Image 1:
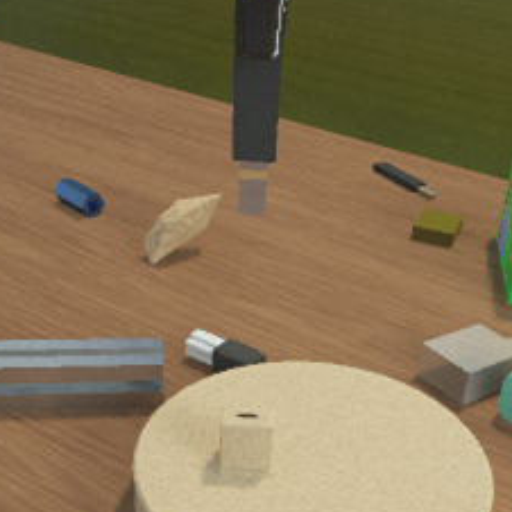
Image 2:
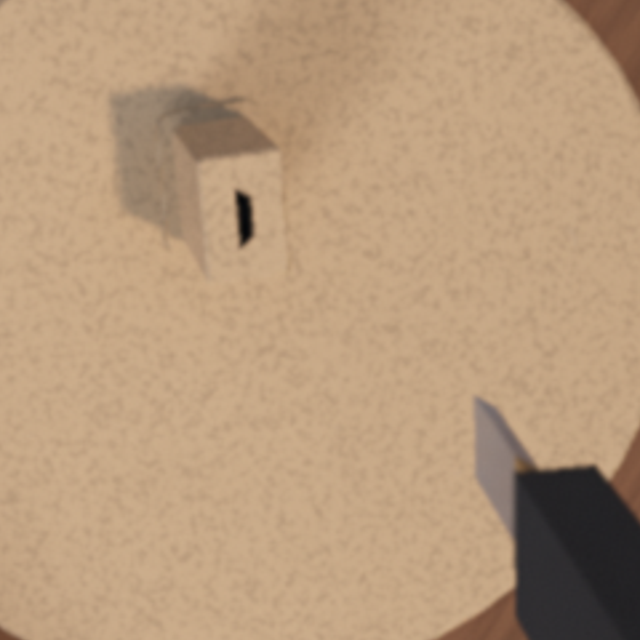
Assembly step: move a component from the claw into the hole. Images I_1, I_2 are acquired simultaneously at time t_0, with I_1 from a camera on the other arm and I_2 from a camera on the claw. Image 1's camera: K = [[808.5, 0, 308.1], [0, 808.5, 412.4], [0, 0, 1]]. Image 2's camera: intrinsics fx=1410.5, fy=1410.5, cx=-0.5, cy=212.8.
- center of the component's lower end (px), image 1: [251, 214]
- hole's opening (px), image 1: [247, 415]
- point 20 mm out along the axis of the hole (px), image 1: [250, 361]
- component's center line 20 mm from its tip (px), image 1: [254, 142]
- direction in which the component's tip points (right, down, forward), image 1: [-0.08, 0.75, 0.65]
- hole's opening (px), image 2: [245, 218]
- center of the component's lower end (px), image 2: [484, 434]
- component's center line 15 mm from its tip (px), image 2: [549, 534]
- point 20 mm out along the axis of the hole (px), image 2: [287, 272]
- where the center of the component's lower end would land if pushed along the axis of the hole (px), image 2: [279, 202]
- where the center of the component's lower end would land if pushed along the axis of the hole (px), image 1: [244, 407]
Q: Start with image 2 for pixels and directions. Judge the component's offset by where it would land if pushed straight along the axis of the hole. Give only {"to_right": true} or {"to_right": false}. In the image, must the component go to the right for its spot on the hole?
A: {"to_right": false}
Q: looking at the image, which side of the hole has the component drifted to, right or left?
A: right
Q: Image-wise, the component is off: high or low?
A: High
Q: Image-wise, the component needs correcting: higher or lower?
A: Lower
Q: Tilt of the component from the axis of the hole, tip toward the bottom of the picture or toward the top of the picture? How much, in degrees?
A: 1 degree up
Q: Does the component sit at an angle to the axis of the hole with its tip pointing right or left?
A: right
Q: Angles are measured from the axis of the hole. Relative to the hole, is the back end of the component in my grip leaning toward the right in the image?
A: No
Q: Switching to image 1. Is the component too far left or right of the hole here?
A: left
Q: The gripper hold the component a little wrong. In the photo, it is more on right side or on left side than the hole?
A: Left side
